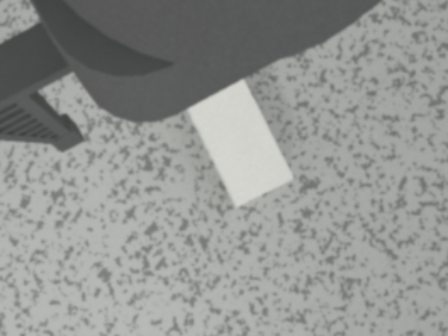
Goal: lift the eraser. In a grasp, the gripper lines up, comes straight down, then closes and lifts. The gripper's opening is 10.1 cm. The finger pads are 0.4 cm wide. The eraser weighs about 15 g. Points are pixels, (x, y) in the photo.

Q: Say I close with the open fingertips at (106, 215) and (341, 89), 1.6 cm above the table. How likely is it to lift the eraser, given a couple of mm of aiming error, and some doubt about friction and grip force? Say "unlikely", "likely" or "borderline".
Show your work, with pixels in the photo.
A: Way in: clear.
Between the pads: nothing. They close 0.3 cm short of it.
Answer: unlikely
